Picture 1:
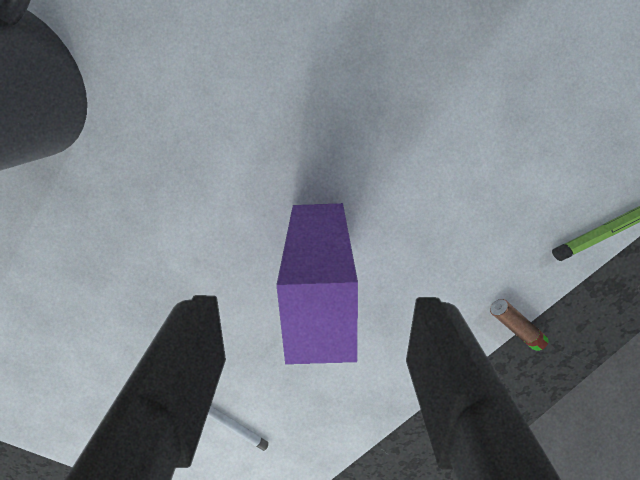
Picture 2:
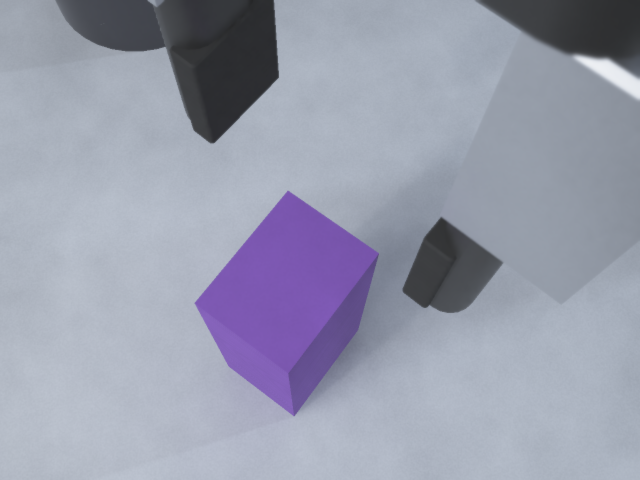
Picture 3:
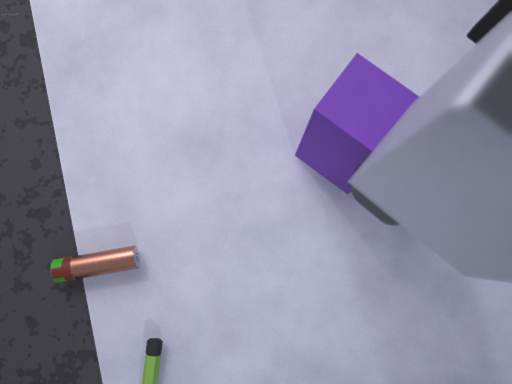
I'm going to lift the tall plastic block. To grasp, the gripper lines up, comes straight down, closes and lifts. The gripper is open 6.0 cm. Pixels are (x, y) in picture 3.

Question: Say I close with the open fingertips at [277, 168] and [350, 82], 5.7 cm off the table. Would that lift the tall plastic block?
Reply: Yes
